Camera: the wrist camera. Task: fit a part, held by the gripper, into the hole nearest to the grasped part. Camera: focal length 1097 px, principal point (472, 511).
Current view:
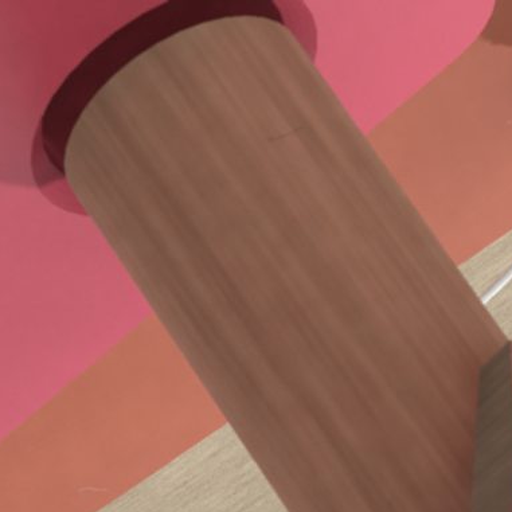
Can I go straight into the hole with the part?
Yes. It's lined up and straight, so guide it straight in.
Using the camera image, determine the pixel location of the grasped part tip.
(188, 120)
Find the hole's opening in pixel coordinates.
(181, 110)
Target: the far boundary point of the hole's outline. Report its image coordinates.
(219, 164)
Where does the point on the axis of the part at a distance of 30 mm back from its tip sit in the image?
(390, 412)
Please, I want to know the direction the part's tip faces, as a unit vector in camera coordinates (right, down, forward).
[-0.57, -0.82, 0.09]
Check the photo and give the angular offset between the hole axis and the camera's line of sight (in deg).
60 deg
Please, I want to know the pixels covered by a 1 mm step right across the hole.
12.0
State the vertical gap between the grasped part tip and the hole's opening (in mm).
1.1 mm
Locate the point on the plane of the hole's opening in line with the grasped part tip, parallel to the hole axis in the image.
(181, 110)
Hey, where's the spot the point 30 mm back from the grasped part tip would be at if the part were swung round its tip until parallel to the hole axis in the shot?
(390, 412)
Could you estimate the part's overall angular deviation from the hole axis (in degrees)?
0 deg
